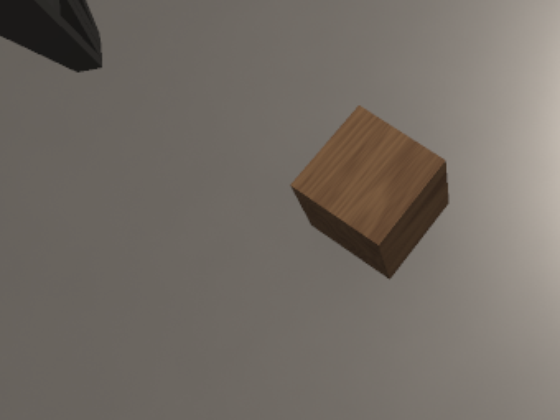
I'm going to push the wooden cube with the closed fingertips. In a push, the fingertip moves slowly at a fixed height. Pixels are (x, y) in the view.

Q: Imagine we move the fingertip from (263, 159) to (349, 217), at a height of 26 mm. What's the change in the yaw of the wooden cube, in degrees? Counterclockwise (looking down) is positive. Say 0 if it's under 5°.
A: 42
